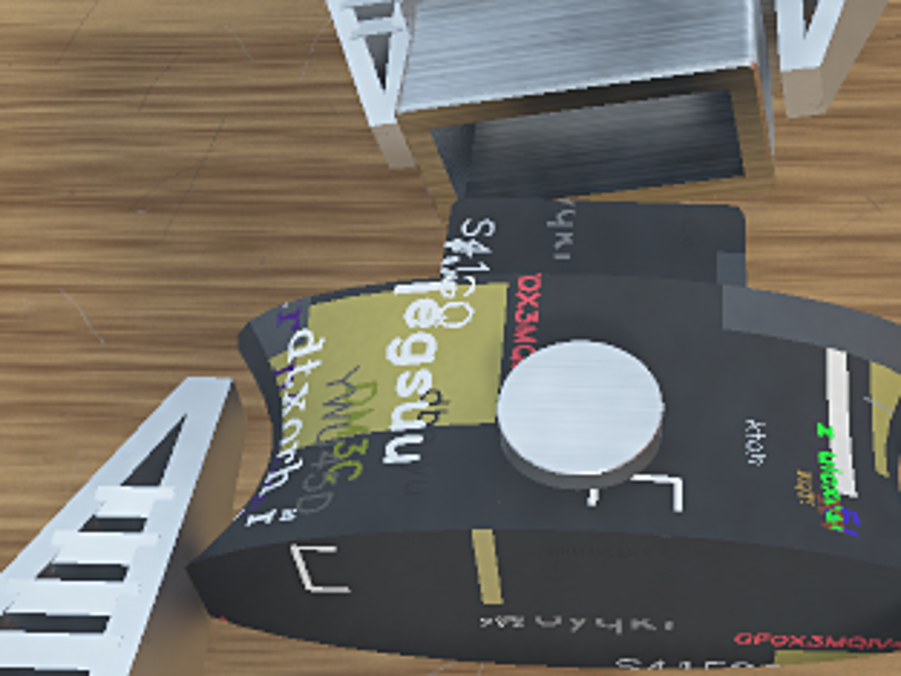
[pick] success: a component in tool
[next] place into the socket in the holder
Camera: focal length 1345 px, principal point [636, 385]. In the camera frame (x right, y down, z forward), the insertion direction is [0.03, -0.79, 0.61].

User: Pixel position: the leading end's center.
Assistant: [598, 232]
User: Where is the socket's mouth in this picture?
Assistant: [589, 152]
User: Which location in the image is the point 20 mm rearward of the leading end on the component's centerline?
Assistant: [587, 416]
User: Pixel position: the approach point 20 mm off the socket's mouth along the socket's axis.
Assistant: [576, 321]
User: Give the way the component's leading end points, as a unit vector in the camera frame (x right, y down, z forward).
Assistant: [0.03, -0.80, 0.60]
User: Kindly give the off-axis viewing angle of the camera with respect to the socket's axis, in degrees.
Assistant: 43 degrees
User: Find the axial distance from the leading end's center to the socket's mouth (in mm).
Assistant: 8.0 mm
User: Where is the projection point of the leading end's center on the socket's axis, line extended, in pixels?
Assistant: [584, 216]
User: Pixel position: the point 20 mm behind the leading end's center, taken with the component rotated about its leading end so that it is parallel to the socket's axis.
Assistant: [586, 415]
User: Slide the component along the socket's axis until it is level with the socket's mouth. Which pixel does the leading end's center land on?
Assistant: [603, 169]
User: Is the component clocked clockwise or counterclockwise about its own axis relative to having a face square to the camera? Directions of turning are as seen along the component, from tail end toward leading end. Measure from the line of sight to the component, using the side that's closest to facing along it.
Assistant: Counterclockwise
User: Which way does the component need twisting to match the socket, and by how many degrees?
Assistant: Counterclockwise, 12°
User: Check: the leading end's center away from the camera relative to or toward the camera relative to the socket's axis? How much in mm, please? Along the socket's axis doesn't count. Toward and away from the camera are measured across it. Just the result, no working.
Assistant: Away, 1.9 mm
